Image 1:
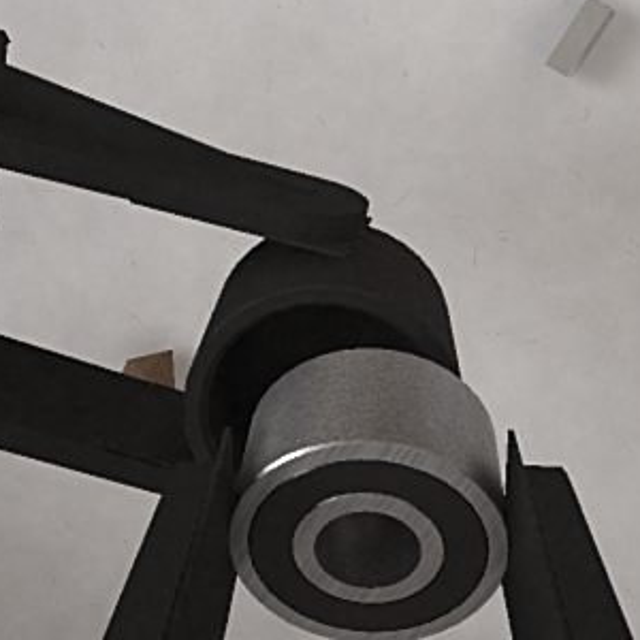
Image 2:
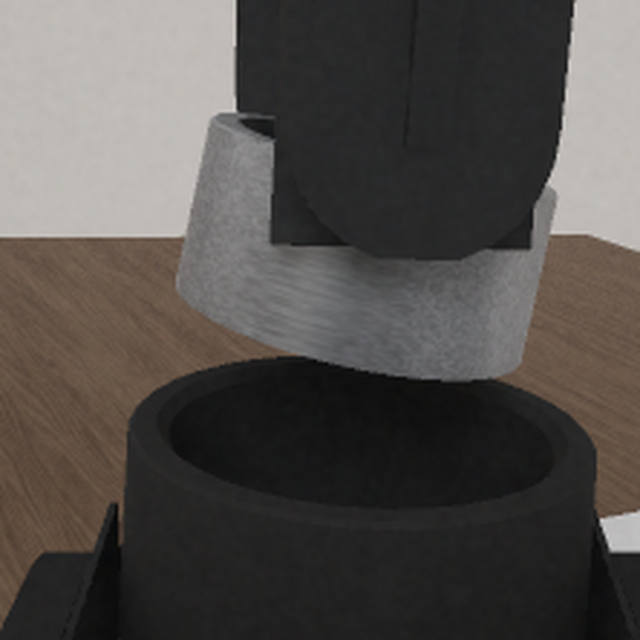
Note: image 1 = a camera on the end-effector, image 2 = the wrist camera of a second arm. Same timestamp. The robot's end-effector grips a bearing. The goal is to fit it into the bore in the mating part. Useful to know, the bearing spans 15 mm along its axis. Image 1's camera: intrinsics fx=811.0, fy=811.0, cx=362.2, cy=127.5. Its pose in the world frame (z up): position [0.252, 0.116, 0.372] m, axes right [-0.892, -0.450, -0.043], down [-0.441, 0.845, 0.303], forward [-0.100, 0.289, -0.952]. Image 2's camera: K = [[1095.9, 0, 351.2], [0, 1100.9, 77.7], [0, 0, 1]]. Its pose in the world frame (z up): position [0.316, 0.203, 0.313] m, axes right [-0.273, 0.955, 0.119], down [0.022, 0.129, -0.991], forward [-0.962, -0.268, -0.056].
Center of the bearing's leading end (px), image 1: [372, 448]
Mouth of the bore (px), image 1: [323, 416]
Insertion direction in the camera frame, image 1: [0.01, -0.25, 0.97]
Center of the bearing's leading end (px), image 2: [348, 314]
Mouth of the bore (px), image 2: [362, 421]
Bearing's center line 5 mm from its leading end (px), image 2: [360, 259]
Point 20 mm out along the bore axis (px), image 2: [376, 182]
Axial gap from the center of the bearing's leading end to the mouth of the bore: 7.3 mm
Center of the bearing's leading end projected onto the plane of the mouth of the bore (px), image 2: [344, 395]
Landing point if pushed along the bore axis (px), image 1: [372, 414]
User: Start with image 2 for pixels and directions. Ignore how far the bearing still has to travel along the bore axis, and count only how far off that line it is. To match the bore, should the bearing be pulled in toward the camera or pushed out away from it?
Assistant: Pulled in
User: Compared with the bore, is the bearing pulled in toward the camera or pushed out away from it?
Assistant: Pushed out
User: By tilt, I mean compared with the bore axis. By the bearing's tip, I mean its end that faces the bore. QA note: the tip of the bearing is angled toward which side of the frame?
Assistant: Left
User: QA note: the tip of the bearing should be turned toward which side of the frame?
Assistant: Right
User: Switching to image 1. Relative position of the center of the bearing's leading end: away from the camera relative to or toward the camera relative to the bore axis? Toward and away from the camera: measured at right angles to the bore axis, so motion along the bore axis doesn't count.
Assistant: Toward
